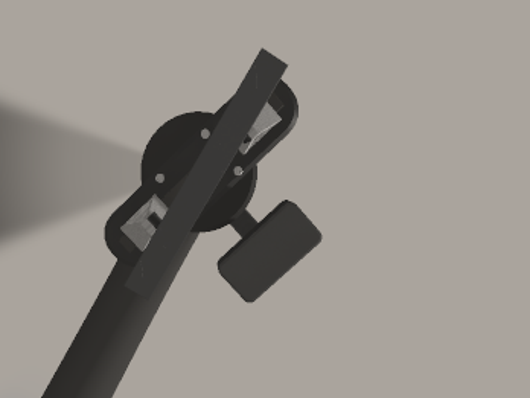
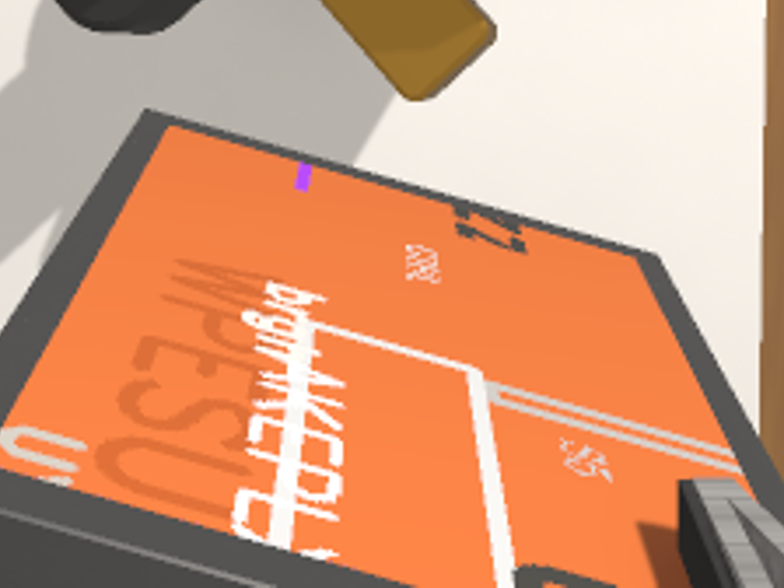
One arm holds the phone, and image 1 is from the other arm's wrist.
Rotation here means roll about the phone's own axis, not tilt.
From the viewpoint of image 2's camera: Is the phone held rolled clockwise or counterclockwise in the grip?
clockwise
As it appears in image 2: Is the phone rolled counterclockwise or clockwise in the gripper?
clockwise
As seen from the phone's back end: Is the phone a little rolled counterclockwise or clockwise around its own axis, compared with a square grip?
clockwise
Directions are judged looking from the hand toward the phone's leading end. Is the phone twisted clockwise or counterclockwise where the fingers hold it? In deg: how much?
clockwise, 16 degrees
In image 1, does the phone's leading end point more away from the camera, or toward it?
toward
